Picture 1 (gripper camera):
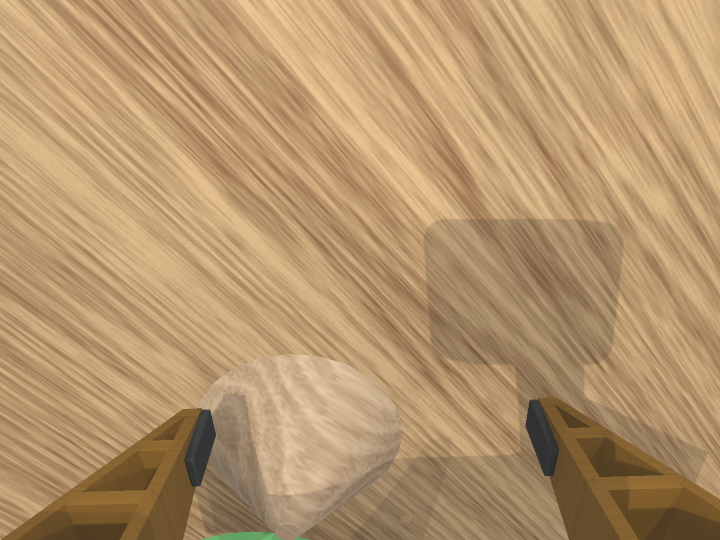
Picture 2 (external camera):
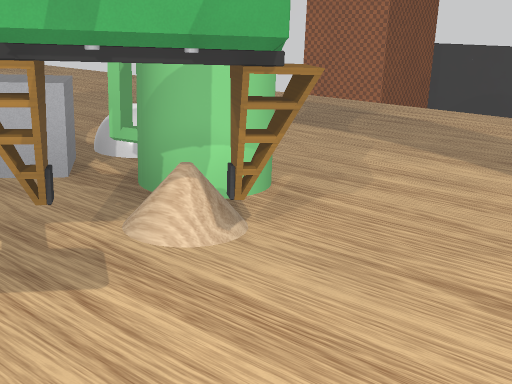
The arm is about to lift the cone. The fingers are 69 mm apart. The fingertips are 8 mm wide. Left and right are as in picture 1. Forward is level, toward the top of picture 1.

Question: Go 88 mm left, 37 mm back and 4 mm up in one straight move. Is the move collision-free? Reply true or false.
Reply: false
